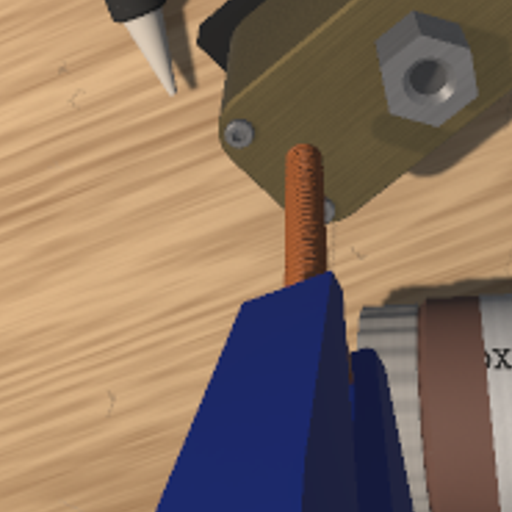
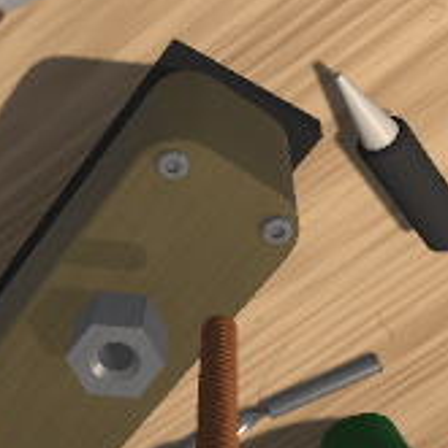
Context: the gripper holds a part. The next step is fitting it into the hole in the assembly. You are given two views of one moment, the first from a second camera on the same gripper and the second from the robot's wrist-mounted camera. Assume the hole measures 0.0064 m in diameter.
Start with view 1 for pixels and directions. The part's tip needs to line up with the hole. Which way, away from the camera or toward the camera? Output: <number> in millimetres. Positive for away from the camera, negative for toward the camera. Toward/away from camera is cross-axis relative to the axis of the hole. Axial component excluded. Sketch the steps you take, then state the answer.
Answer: View 1: leading end at (304, 158), hole at (429, 81)
View 2: leading end at (219, 328), hole at (115, 361)
Let g be the gap along the axis, d the offset away from view 1's camera, and s the offset to the right in view 1
s ≈ -22.3 mm
In view 1 it looks 5.9 mm out along the axis: 0.49 g + 0.86 d + 0.13 s = 5.9
In view 2 it looks -7.8 mm out along the axis: 0.64 g - 0.64 d + 0.43 s = -7.8
Solving: g = 8.3 mm, d = 5.5 mm
Answer: -5.5
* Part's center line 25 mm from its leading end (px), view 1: (306, 264)
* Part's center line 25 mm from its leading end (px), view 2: (216, 444)
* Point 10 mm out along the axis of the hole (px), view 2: (107, 401)
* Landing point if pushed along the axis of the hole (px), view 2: (220, 298)
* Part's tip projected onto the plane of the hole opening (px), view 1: (303, 131)
